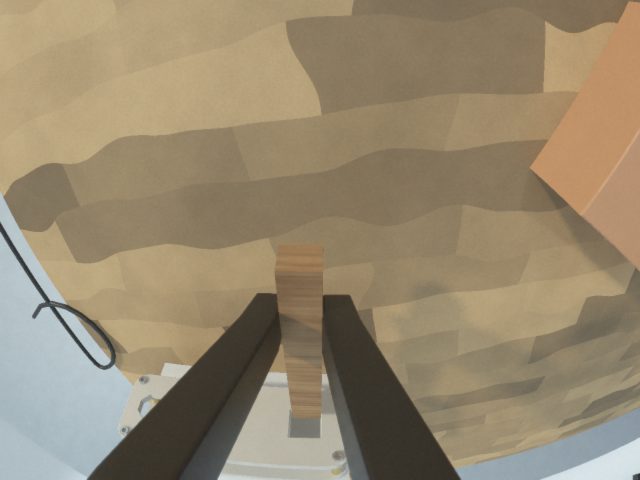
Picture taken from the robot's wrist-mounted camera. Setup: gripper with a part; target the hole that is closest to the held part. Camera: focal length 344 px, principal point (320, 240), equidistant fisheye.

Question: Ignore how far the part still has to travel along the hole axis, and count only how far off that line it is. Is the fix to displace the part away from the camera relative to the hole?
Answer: No
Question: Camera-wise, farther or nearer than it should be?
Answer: Farther
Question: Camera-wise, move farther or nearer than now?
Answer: Nearer
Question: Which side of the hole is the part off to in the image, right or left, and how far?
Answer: Right, 2 mm
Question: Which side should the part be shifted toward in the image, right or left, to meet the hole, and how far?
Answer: Left, 2 mm
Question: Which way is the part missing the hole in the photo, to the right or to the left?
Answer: It's missing it to the right.
